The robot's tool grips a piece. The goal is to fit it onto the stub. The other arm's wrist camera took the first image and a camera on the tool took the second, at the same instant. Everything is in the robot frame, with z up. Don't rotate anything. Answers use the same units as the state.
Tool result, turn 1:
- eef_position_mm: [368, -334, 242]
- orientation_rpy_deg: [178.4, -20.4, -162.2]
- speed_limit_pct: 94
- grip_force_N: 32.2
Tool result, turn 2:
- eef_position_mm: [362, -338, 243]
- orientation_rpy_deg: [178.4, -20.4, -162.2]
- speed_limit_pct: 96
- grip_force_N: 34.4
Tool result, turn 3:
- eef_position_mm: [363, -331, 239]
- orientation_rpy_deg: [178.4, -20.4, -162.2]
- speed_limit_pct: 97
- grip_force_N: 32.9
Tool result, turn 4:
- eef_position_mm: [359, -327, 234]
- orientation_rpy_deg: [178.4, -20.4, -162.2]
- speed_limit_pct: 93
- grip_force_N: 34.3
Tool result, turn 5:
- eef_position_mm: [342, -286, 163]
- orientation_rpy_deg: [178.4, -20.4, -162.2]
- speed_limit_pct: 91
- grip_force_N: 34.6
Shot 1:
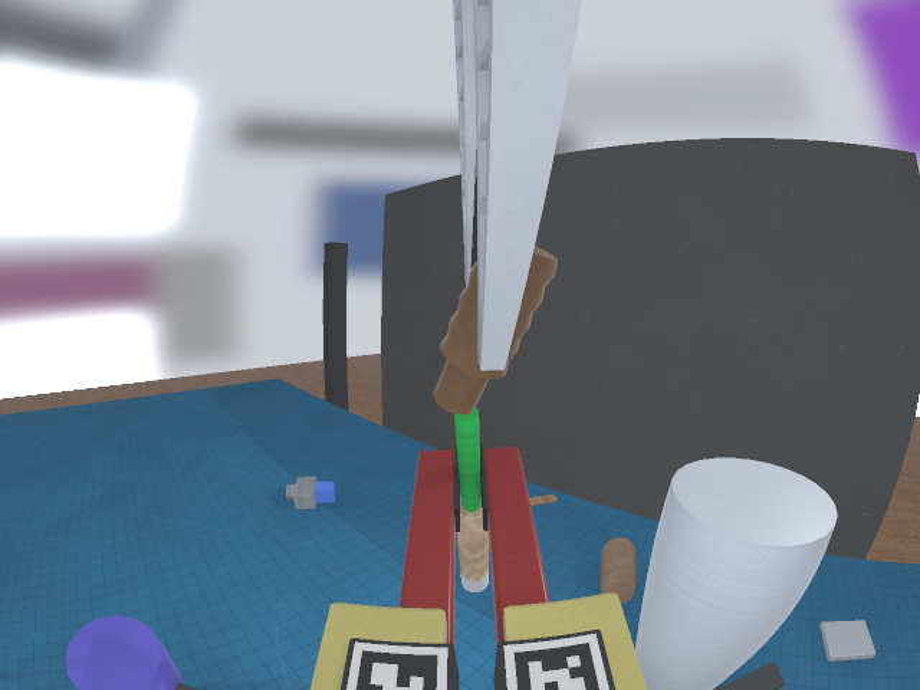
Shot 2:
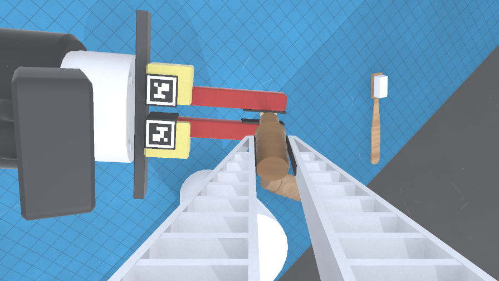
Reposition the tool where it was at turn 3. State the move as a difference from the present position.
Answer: [21, -45, 76]
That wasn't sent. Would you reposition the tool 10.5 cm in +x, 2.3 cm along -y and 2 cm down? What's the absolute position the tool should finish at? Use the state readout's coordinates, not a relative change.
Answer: [447, -309, 143]
